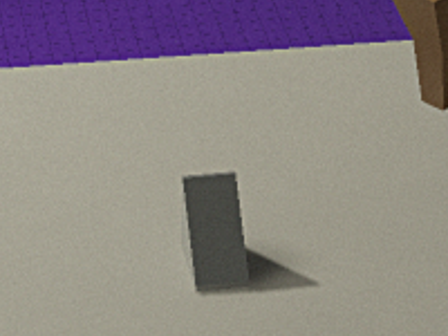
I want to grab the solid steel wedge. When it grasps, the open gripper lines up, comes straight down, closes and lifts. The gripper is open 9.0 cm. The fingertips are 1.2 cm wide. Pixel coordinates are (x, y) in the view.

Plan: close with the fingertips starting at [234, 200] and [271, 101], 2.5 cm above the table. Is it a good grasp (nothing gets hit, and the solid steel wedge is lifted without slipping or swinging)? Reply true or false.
false
